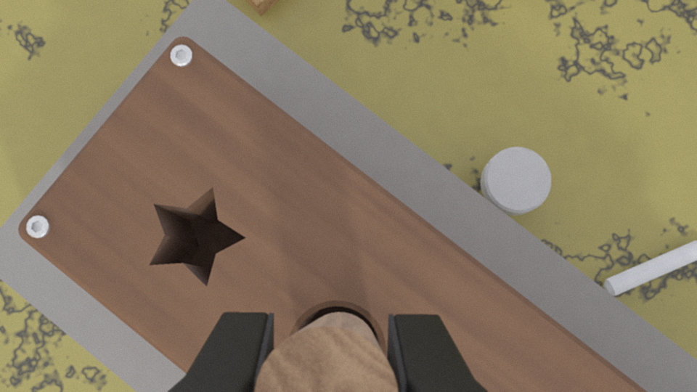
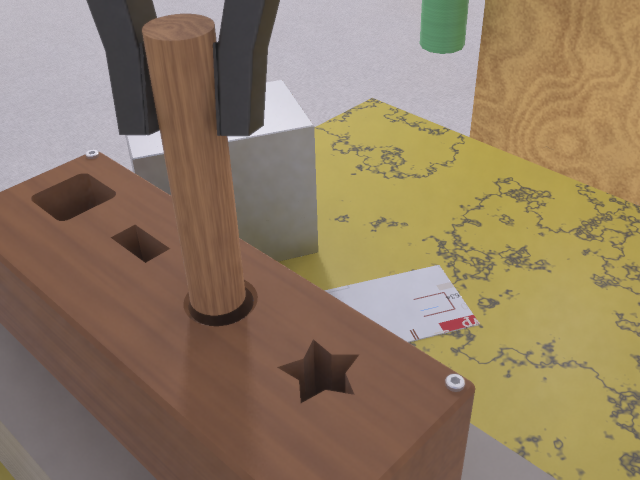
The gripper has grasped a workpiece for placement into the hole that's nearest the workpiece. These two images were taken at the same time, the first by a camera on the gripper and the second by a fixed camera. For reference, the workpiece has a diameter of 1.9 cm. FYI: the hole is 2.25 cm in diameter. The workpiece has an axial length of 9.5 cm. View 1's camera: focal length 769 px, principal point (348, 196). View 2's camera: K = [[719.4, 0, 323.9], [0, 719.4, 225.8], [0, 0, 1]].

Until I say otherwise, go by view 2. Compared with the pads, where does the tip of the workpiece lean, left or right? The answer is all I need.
left
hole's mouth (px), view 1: (336, 350)
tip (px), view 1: (339, 349)
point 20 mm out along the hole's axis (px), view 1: (334, 356)
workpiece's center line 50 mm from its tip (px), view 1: (334, 368)
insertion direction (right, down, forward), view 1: [0.01, 0.13, 0.99]
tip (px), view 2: (217, 296)
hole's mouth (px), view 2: (220, 300)
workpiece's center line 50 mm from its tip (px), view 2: (199, 172)
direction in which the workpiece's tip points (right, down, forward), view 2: [0.02, 0.80, 0.60]
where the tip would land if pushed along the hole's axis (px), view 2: (218, 300)
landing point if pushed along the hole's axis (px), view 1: (339, 349)
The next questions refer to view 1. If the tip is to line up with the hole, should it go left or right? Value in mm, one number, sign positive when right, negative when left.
-1
